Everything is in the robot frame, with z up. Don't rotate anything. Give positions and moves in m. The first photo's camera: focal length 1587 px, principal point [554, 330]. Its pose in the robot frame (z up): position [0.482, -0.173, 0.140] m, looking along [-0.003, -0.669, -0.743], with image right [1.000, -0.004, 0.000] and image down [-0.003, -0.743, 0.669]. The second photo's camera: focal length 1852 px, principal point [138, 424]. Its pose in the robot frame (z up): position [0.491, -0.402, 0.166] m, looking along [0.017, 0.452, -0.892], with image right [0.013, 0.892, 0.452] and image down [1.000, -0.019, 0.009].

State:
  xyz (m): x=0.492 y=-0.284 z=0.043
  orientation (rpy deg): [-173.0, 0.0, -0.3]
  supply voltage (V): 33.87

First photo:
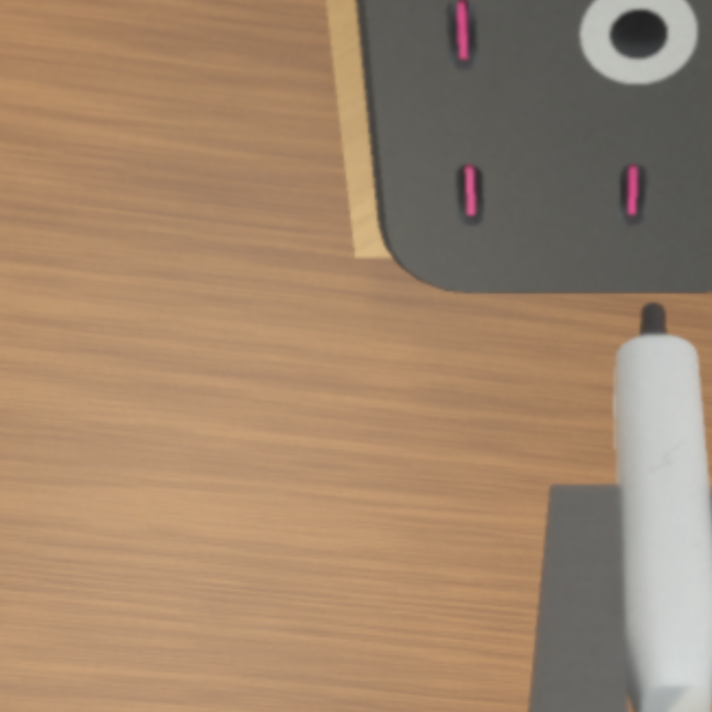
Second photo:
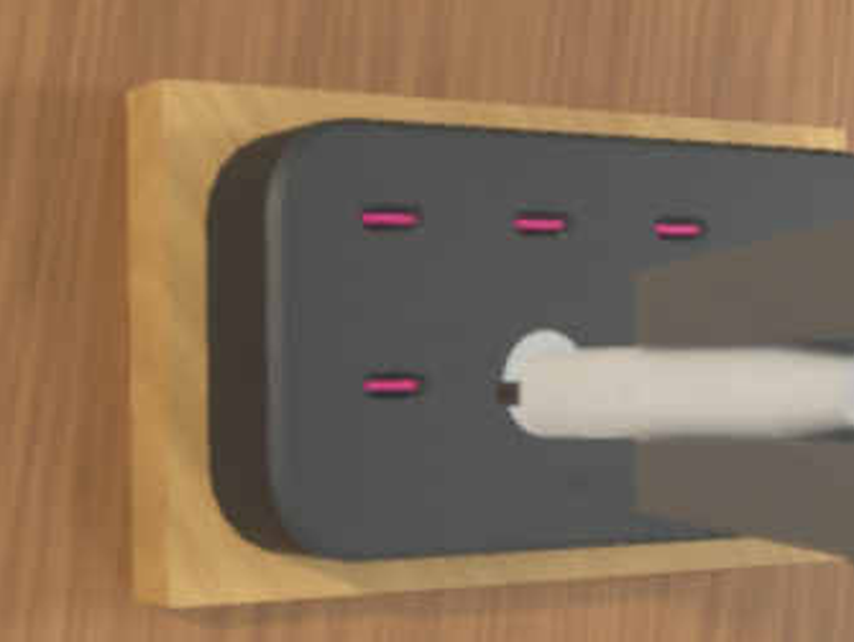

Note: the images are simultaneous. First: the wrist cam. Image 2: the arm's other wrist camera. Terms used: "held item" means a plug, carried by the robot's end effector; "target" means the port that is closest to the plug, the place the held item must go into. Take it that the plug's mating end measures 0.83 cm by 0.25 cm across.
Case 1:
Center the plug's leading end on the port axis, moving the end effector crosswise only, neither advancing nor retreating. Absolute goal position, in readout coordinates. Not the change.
x=0.491 y=-0.284 z=0.043
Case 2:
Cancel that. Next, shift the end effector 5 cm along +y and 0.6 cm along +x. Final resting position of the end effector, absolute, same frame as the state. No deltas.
x=0.498 y=-0.234 z=0.043
